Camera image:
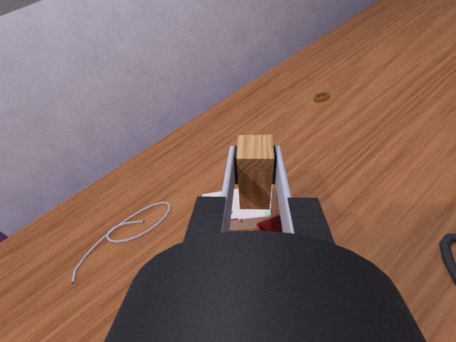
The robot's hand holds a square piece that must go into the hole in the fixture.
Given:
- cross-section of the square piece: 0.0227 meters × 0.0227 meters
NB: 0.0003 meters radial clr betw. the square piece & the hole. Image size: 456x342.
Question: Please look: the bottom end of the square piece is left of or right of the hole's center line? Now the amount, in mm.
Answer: 5.3 mm left
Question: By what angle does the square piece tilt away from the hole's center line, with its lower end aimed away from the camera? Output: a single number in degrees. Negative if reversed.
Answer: 15
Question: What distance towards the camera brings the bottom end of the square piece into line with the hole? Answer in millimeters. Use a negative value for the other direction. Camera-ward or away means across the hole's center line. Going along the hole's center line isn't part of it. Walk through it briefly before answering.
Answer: Lower end at (254, 197), hole at (275, 229)
Gap along the axis ≈ 22.9 mm
Pushed straight in, it lands at (262, 216)
Its miss has a component of 17.1 px farther from the camera
Scale that way ≈ 0.93 px/mm
Offset = 17.1 / 0.93 = 18.4 mm
So: 18.4
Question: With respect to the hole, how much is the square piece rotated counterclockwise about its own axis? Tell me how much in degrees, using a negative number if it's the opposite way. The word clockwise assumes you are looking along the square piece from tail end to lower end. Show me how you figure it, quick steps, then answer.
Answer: Across its lower end, its midline runs from (240, 197) to (268, 197)
Matched to the hole, that would run from (240, 200) to (268, 194)
So it's rolled about 15° clockwise
So: -15
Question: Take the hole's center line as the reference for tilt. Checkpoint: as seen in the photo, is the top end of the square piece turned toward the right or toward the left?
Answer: right
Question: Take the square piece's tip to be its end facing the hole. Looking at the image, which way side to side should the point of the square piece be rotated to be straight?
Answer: Right
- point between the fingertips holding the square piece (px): (254, 159)
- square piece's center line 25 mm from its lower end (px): (254, 176)
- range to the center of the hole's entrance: 19.9 cm
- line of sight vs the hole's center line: 40°
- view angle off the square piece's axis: 36°
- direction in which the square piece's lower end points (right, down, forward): [0.07, 0.68, 0.73]
